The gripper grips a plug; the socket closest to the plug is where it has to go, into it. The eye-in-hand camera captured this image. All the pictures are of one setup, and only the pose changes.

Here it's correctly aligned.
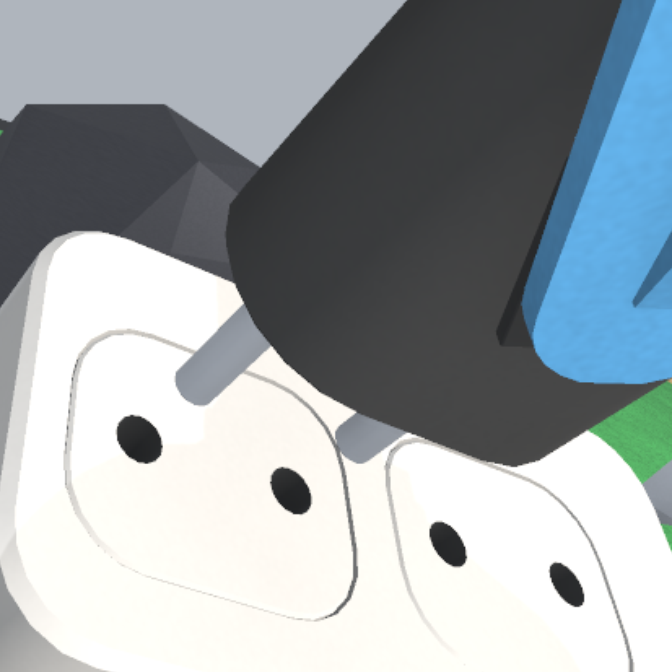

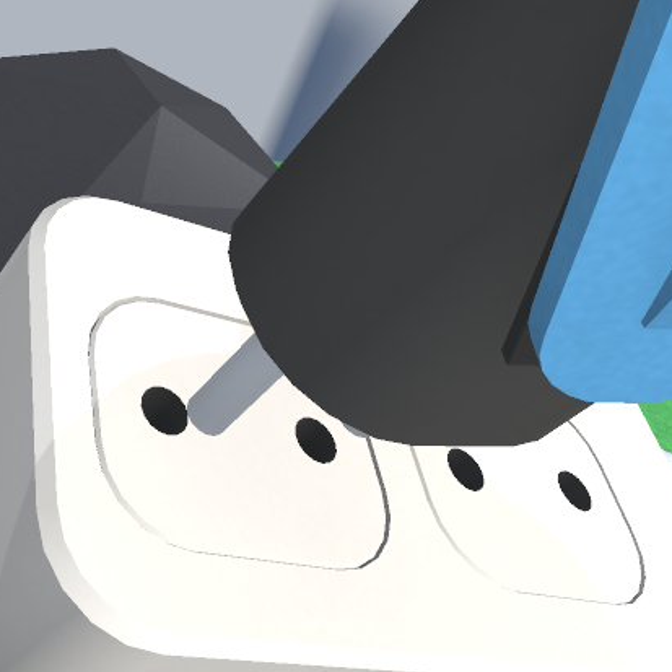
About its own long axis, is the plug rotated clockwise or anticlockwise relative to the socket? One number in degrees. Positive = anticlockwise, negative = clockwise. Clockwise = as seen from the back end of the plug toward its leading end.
8.5
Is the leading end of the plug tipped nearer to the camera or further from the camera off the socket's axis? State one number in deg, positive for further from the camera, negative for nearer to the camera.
1.1
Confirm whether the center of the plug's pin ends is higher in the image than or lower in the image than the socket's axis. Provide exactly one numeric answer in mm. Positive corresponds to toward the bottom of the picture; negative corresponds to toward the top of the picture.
2.0
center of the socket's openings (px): (243, 425)
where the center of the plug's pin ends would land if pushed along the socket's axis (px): (256, 441)

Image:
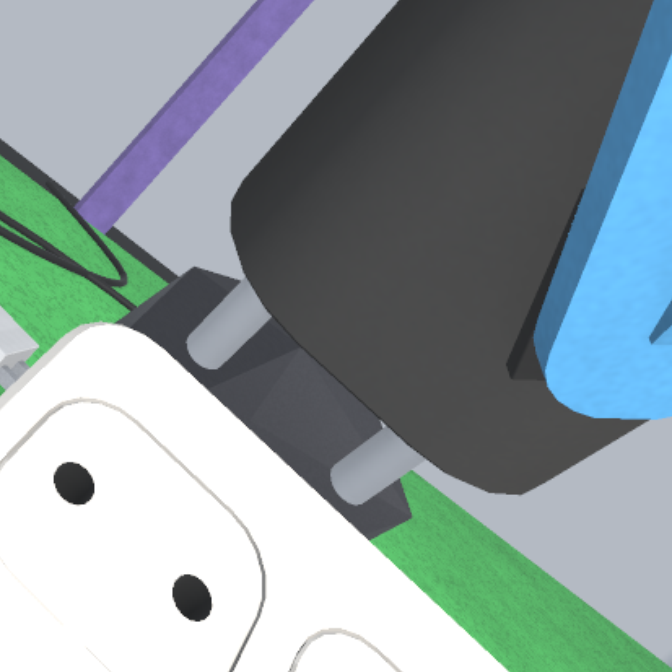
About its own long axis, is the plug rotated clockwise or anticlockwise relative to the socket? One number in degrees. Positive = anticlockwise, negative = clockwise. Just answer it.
0.0
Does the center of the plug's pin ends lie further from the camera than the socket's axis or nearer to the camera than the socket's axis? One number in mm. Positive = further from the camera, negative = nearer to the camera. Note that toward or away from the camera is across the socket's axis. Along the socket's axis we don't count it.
0.0
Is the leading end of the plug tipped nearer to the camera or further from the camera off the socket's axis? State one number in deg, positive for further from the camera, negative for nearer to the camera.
0.0
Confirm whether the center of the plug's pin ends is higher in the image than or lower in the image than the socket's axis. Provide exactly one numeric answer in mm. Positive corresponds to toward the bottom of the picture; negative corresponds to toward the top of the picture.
-0.1
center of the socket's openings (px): (132, 539)
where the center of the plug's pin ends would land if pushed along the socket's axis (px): (132, 539)

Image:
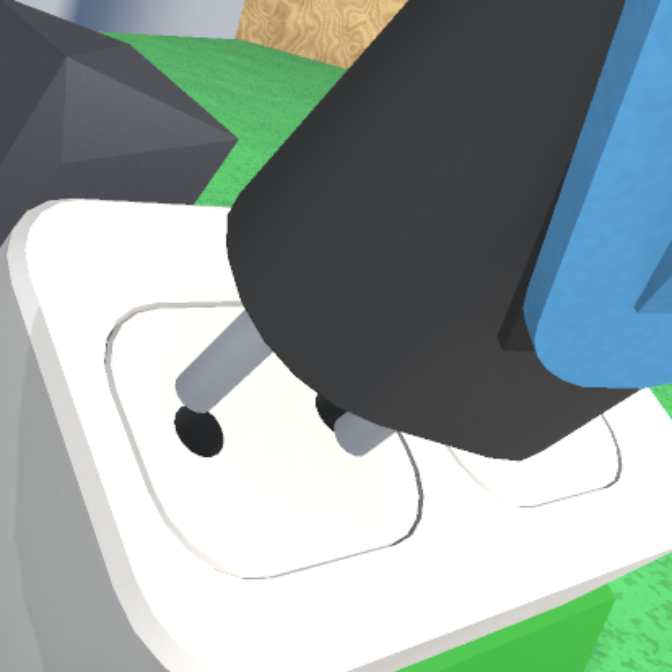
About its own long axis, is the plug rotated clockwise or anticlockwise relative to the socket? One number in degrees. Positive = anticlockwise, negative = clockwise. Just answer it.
-20.7
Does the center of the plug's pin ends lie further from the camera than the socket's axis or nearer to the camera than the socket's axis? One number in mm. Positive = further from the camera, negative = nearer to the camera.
0.2
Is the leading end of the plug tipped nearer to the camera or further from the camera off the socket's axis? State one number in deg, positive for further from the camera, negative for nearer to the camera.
0.0
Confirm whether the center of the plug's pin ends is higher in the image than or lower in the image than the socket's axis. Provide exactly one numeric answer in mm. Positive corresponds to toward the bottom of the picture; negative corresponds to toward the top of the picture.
-0.1
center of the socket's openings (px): (272, 420)
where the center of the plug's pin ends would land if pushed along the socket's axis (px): (272, 418)

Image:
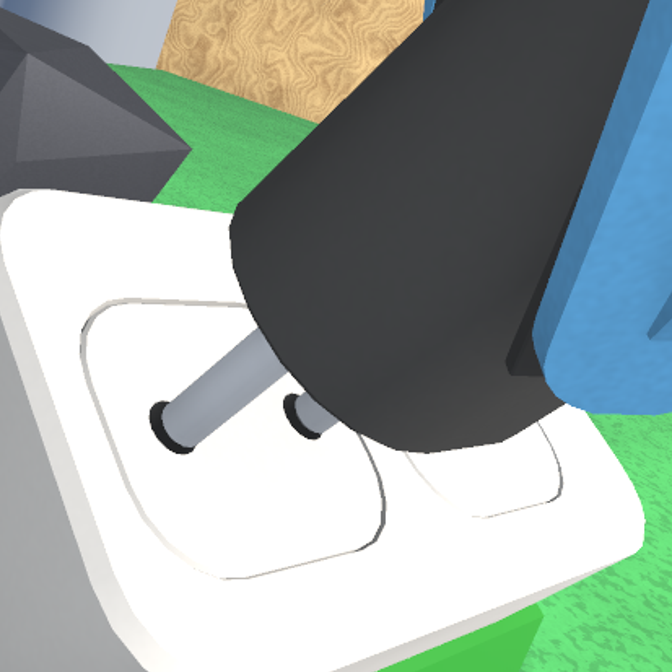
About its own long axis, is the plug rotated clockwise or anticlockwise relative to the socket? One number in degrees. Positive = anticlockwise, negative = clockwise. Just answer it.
0.0
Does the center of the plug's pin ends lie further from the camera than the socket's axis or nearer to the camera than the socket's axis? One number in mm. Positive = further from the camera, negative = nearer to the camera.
-0.3
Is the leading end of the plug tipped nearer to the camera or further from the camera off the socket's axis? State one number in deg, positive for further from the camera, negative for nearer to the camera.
0.0
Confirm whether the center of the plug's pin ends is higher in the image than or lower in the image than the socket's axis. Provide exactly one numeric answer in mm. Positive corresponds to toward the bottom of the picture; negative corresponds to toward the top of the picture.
0.3
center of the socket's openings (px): (242, 421)
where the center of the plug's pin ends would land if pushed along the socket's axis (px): (243, 425)

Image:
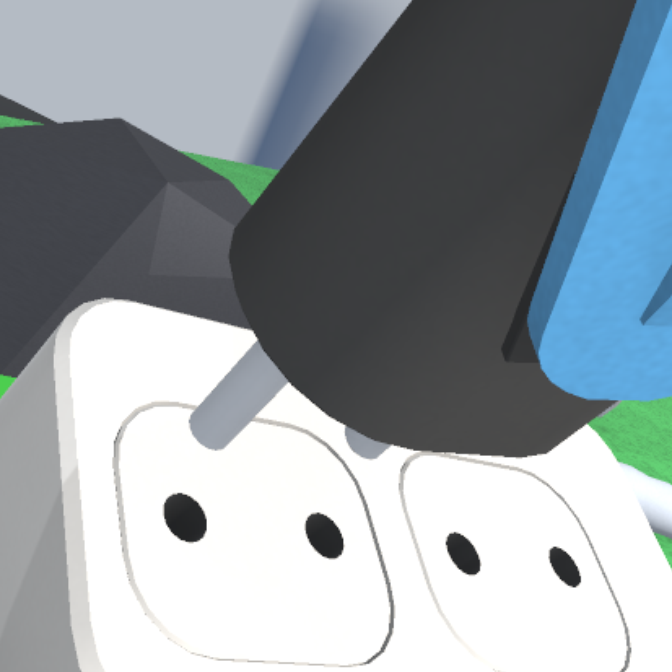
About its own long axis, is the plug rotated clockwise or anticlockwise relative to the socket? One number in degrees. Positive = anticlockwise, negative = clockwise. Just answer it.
4.7
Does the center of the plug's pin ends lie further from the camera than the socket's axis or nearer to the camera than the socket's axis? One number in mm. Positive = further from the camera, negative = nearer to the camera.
-4.8
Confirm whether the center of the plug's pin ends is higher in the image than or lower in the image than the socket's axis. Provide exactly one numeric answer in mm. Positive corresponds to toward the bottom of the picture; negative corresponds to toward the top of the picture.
-5.2
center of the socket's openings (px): (257, 526)
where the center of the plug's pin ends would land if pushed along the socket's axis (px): (203, 506)

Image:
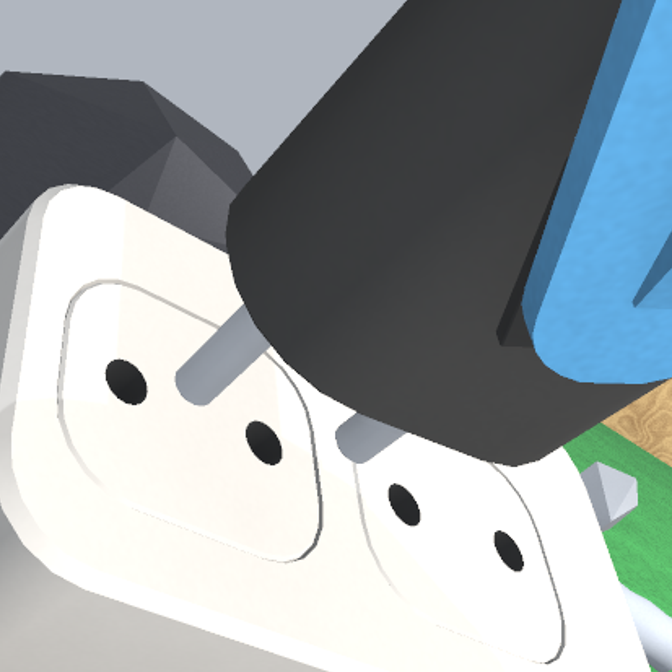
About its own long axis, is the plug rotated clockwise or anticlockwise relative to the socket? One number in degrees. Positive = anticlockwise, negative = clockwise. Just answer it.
0.0
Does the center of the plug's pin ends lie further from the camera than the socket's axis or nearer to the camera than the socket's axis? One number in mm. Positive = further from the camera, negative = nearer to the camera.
-3.5
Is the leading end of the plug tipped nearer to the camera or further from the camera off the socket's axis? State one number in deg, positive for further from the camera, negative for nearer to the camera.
4.2
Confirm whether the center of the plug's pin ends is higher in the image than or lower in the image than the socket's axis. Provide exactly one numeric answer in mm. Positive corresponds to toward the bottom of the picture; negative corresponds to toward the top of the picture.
4.9
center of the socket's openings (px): (197, 413)
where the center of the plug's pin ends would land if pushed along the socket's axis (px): (207, 464)

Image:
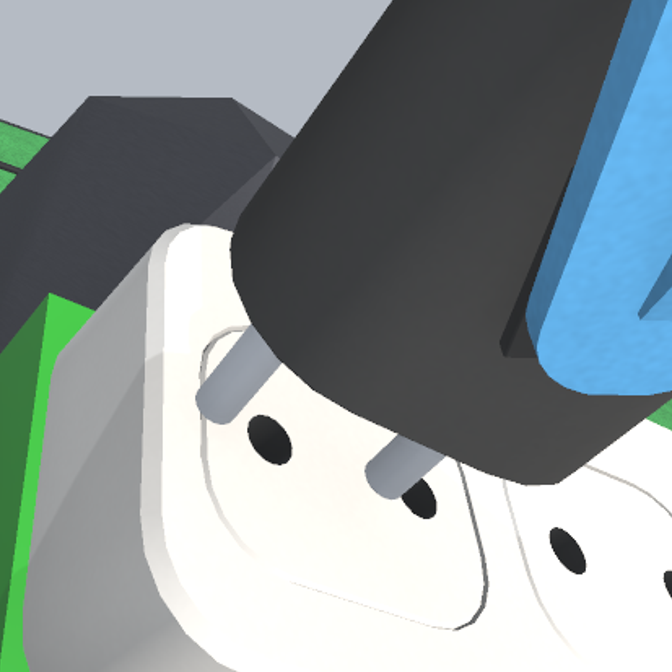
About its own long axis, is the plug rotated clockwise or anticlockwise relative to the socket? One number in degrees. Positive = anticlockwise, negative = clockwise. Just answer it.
-9.2
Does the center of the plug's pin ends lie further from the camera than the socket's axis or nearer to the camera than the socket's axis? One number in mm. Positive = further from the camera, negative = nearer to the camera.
-5.6
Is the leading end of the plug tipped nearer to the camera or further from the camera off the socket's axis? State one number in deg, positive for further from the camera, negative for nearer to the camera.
2.1
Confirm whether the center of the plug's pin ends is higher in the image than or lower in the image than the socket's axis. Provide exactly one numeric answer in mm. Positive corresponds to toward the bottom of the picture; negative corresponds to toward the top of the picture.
-4.4
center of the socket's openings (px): (345, 467)
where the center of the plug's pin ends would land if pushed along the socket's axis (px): (289, 451)
